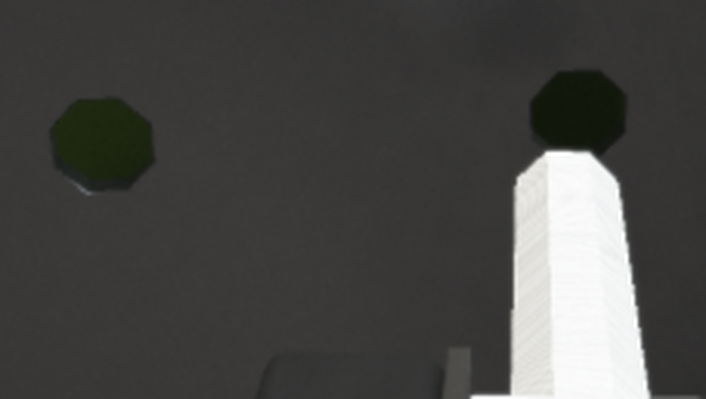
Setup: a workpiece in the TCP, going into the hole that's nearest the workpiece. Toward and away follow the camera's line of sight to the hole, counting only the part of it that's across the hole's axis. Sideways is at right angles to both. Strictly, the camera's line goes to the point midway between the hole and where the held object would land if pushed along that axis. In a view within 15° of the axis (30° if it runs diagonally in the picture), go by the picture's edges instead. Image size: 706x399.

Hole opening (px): (579, 116)
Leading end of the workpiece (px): (566, 200)
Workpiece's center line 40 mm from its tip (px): (576, 372)
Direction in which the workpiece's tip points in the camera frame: [0.00, -0.34, 0.94]
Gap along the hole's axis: 23.2 mm
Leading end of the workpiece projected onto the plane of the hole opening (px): (530, 106)

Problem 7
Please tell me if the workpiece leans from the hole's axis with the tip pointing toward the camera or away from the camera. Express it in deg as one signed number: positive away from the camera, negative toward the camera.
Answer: 9

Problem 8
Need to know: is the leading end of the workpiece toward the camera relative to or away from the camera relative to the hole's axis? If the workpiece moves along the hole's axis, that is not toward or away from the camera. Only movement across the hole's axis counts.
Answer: Toward

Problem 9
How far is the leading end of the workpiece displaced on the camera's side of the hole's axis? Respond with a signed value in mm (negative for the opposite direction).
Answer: 2.9

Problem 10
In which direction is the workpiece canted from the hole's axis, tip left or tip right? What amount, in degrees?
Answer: Right, 5°

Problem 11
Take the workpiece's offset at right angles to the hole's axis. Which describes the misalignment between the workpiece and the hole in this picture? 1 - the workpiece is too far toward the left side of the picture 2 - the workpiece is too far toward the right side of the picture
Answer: 1
